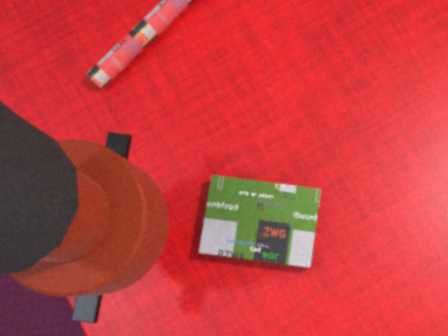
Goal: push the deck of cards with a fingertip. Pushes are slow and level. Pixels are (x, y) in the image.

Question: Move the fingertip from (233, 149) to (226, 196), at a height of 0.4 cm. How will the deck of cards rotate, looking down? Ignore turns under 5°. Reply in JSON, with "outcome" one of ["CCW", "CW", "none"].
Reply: {"outcome": "CCW"}
